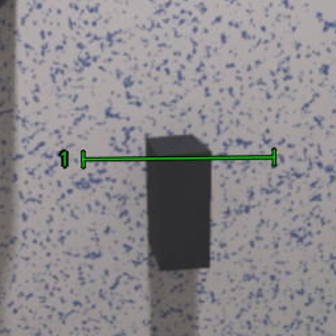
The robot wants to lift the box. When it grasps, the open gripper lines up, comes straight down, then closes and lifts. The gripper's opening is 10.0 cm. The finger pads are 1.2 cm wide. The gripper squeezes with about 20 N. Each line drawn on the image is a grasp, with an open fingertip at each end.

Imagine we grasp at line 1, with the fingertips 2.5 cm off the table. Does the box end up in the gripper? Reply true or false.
true
